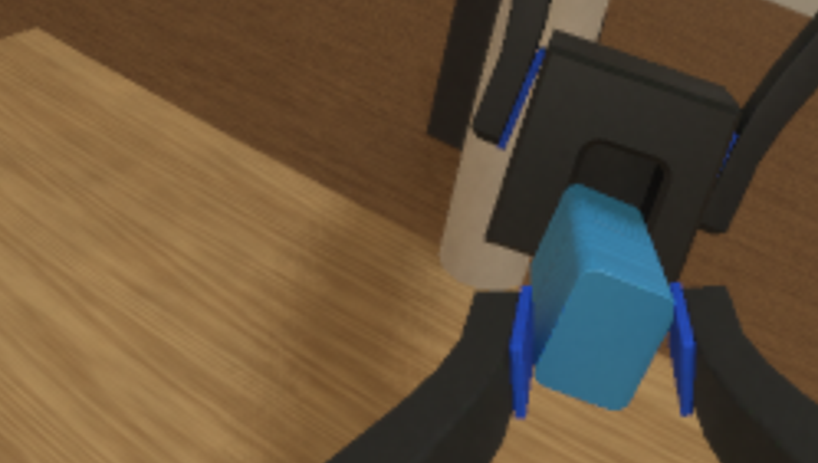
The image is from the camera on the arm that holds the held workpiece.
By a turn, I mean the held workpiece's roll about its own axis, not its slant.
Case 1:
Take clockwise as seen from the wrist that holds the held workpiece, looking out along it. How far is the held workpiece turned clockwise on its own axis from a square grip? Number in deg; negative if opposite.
26

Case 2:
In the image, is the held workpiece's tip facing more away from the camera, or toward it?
away

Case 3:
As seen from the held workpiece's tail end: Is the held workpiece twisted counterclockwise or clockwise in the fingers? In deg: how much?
26 degrees clockwise
